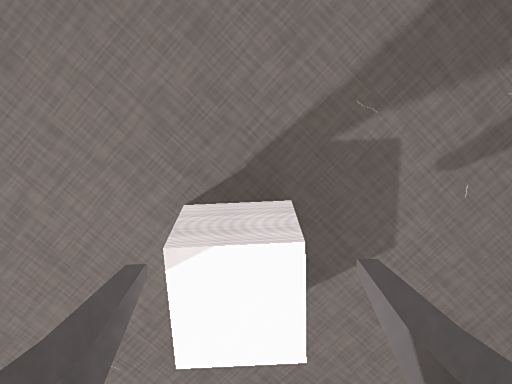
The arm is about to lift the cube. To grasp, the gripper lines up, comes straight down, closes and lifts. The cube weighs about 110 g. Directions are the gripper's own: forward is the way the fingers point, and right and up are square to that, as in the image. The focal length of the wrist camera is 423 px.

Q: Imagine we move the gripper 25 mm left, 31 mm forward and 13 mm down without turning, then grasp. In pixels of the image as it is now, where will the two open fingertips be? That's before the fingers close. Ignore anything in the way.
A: (109, 265) and (282, 261)

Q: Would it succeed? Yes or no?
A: No

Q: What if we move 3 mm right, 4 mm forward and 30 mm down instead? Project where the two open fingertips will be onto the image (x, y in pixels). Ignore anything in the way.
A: (165, 333) and (359, 328)

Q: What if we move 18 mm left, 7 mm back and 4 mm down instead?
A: (91, 291) and (309, 286)
